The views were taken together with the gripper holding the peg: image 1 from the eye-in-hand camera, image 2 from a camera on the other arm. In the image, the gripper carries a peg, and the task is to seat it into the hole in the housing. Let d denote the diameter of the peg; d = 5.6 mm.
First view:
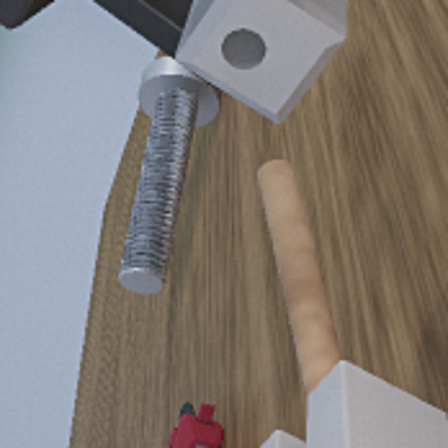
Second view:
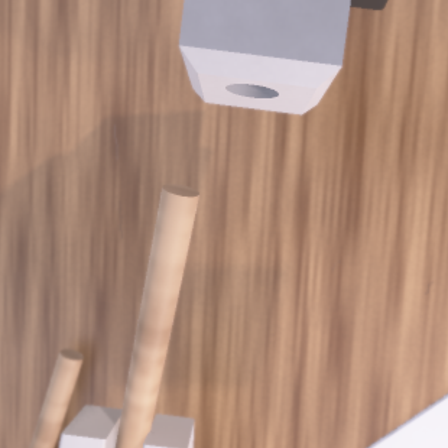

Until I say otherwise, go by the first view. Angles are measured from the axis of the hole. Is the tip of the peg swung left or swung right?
It's swung left.

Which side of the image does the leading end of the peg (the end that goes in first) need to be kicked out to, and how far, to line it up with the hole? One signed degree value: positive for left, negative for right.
-14.6°

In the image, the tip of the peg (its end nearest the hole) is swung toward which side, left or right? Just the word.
left

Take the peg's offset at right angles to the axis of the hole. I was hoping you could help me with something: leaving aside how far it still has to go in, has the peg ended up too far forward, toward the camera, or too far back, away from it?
back

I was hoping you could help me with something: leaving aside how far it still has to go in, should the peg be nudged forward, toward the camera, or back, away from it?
forward

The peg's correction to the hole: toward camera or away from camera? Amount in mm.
Toward camera, 13.1 mm.

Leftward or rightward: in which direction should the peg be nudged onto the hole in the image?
Leftward

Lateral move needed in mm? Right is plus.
-7.5 mm

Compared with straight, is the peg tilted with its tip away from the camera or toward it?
It's tilted with its tip toward the camera.
